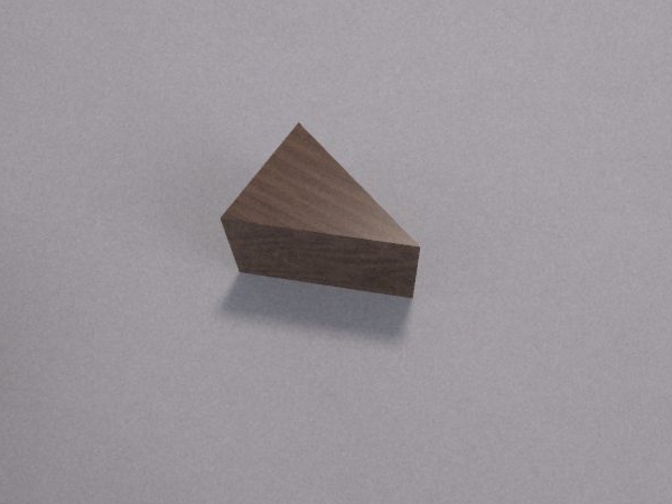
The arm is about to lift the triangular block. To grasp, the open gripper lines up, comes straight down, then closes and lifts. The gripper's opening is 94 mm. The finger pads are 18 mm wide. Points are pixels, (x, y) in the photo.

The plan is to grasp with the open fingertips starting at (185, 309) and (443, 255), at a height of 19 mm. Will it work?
Yes
